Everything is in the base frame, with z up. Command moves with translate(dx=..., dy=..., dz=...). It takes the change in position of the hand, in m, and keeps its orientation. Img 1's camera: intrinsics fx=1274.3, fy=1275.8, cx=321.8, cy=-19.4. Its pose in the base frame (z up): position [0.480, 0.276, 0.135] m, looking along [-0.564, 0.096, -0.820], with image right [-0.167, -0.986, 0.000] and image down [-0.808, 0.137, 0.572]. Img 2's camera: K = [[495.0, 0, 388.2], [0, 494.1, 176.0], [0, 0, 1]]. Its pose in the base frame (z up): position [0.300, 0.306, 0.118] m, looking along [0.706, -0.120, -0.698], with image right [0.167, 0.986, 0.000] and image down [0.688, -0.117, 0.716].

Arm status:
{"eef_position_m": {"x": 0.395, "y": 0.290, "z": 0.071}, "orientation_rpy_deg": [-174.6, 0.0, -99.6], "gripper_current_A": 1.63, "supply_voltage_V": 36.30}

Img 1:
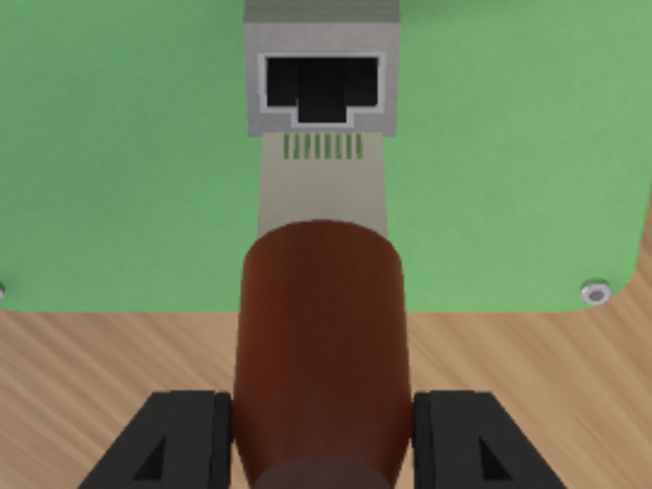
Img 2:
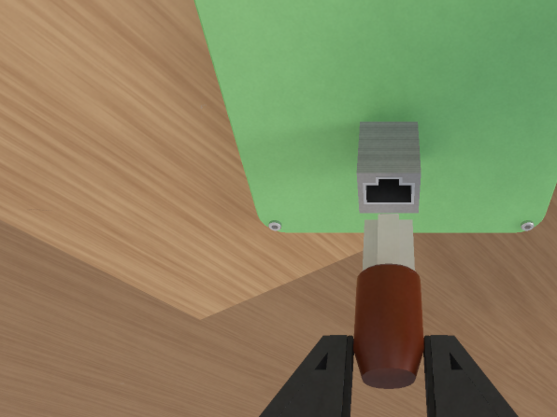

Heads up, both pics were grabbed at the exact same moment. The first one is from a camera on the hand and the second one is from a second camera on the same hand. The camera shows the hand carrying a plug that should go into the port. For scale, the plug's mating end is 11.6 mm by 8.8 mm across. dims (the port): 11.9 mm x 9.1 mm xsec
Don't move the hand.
translate(dx=0.000, dy=0.000, dz=0.000)
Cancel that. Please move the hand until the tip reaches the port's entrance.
translate(dx=0.000, dy=0.000, dz=-0.011)
